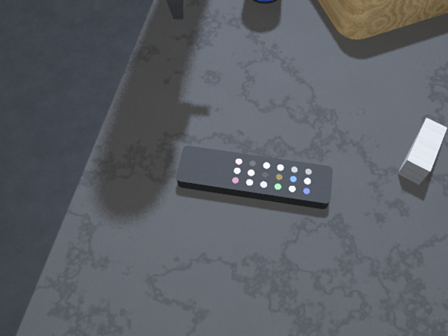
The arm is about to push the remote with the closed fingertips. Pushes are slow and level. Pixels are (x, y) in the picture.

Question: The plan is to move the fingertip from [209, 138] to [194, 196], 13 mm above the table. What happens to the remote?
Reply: It slides, and turns counterclockwise by about 35° (seen from above).
